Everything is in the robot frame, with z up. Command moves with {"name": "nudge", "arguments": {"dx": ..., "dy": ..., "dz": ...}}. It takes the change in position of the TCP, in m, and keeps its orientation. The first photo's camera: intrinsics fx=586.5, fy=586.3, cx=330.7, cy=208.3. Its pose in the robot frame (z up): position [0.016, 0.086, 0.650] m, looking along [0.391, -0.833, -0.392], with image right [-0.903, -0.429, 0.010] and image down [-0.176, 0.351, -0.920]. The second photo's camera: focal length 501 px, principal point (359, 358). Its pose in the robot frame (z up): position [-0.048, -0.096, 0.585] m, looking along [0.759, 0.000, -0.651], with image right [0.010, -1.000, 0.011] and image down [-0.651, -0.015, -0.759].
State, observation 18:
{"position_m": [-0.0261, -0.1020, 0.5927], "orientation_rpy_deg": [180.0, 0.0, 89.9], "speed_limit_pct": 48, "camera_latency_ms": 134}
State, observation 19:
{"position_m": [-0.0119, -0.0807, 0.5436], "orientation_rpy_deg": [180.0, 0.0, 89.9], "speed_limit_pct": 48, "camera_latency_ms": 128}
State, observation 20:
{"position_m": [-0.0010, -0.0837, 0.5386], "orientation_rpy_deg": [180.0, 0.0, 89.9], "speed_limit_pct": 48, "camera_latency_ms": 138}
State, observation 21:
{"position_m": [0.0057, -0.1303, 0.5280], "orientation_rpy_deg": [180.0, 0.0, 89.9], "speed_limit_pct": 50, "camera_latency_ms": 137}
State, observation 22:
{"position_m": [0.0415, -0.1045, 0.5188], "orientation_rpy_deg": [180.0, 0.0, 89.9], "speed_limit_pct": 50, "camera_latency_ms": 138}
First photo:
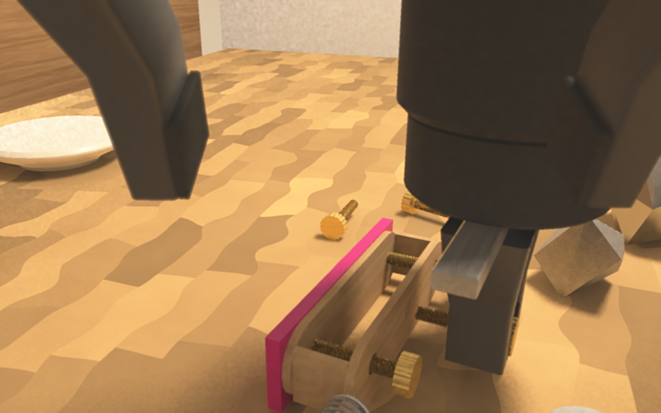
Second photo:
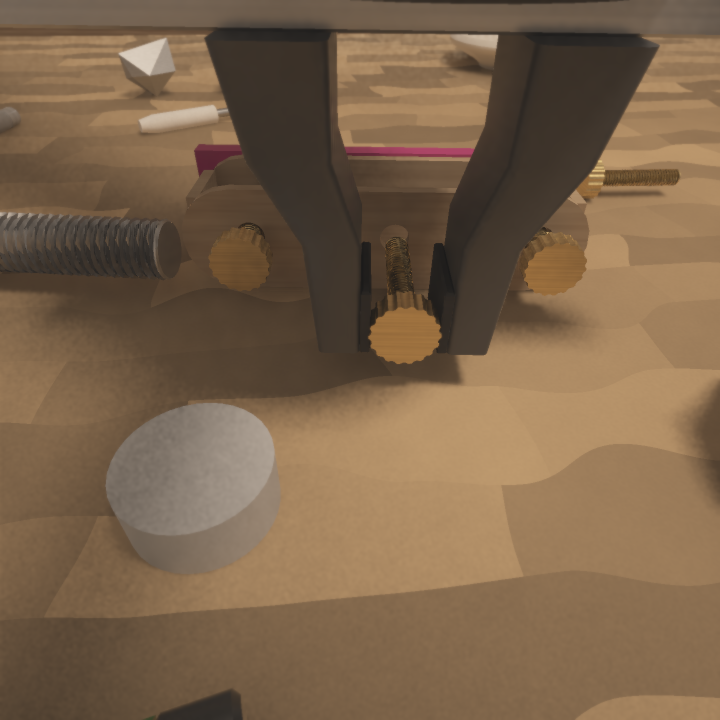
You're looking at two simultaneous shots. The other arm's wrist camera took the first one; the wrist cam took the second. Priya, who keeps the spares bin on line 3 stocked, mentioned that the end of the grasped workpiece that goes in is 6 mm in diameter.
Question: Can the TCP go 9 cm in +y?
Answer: {"name": "nudge", "arguments": {"dx": 0.0000, "dy": 0.0900, "dz": 0.0000}}
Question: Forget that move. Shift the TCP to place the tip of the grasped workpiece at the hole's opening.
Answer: {"name": "nudge", "arguments": {"dx": 0.0036, "dy": 0.0004, "dz": 0.0005}}
